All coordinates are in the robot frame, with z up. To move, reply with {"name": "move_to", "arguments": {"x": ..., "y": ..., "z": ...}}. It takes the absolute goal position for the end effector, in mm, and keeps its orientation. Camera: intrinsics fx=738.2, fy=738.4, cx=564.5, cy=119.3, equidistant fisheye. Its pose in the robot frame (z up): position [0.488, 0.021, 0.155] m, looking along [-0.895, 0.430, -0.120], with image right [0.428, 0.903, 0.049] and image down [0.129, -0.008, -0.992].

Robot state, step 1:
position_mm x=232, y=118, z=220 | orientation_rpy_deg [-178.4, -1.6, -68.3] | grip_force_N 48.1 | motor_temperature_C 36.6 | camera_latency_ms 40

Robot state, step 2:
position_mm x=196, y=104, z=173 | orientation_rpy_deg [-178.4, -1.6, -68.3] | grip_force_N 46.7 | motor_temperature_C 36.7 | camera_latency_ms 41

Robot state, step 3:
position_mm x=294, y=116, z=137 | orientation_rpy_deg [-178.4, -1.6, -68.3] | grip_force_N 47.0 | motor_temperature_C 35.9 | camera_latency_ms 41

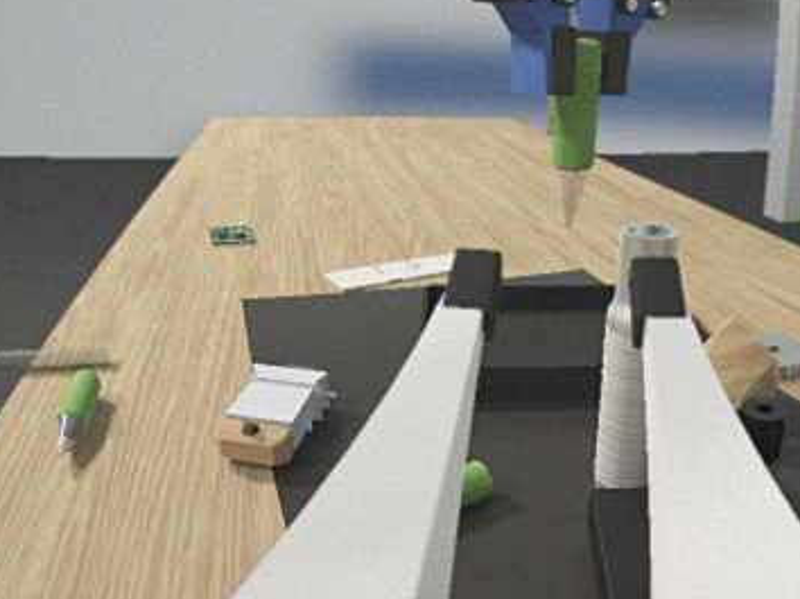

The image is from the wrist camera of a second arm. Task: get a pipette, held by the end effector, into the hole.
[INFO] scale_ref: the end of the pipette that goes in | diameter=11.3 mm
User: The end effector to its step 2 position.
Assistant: {"name": "move_to", "arguments": {"x": 196, "y": 104, "z": 173}}
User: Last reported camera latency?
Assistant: 41 ms
